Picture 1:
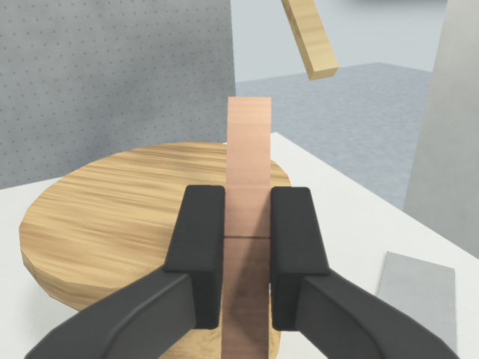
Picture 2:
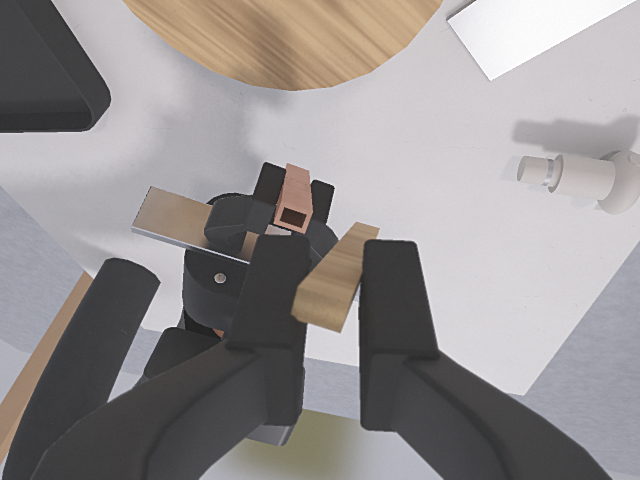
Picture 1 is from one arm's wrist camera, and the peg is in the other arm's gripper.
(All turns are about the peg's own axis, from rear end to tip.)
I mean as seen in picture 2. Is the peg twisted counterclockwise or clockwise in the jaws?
clockwise

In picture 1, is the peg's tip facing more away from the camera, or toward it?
toward

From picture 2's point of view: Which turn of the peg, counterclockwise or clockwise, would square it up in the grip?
counterclockwise

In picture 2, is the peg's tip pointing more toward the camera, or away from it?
away

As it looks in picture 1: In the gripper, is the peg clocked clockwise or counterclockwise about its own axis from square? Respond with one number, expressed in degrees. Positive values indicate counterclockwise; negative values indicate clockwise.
12

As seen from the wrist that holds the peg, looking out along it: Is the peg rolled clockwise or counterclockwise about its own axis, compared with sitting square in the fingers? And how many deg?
12 deg clockwise
